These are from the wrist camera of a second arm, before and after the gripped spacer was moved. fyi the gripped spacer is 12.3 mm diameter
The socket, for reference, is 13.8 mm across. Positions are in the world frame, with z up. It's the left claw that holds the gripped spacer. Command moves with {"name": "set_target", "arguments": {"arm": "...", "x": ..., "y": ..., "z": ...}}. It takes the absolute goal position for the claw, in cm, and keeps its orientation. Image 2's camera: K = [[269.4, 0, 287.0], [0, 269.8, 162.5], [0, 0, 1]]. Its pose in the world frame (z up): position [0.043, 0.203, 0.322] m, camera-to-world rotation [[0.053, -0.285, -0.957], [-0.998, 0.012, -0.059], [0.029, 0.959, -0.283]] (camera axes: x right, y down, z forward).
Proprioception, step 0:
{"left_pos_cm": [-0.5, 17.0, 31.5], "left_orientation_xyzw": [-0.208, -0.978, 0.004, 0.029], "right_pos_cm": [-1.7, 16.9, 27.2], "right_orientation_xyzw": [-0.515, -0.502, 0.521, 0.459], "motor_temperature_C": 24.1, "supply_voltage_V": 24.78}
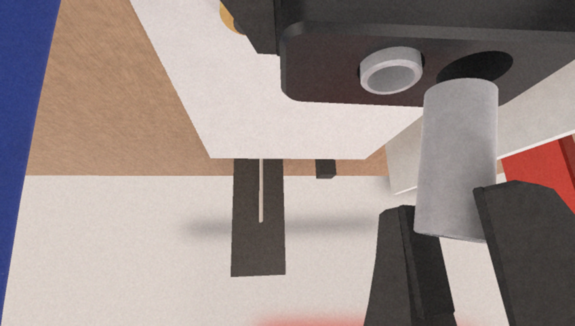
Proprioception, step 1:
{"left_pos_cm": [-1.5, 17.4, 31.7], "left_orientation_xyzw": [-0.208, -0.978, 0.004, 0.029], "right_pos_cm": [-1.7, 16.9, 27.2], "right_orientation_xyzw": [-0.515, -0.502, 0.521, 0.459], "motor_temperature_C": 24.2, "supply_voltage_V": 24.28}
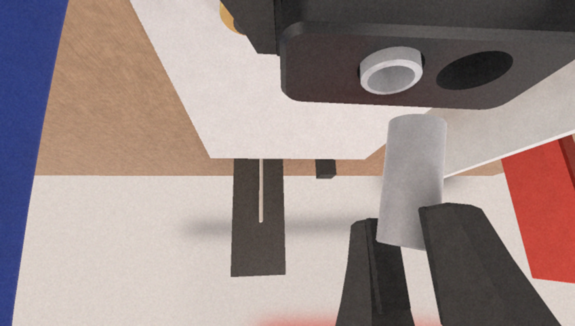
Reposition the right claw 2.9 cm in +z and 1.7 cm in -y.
{"name": "set_target", "arguments": {"arm": "right", "x": -1.7, "y": 15.2, "z": 30.1}}
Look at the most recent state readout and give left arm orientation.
[-0.208, -0.978, 0.004, 0.029]
